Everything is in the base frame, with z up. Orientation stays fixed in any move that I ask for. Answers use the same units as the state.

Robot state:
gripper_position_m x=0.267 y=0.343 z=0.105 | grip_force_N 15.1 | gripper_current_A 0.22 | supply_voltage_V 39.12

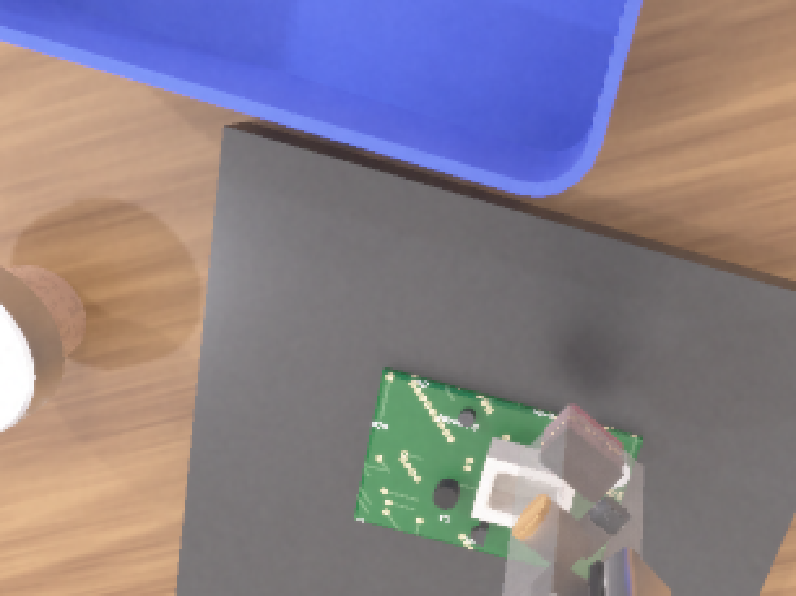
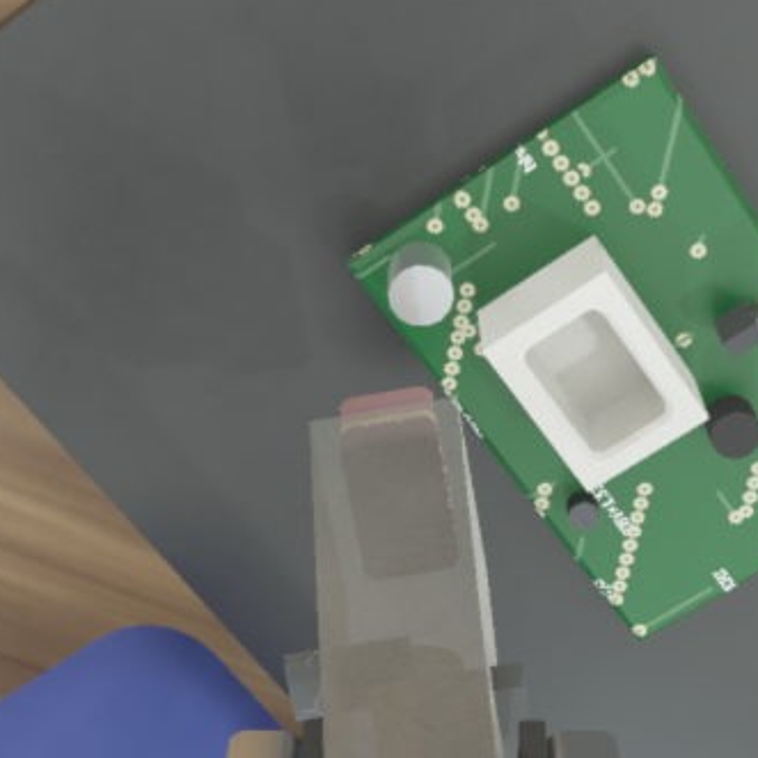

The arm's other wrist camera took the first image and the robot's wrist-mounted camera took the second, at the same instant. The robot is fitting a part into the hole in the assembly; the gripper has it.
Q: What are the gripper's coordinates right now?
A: x=0.267 y=0.343 z=0.105
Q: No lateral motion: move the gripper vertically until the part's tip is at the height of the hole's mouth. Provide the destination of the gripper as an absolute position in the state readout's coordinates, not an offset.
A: x=0.267 y=0.343 z=0.099
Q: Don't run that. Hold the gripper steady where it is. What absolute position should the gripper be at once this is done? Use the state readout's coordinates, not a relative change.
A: x=0.267 y=0.343 z=0.105
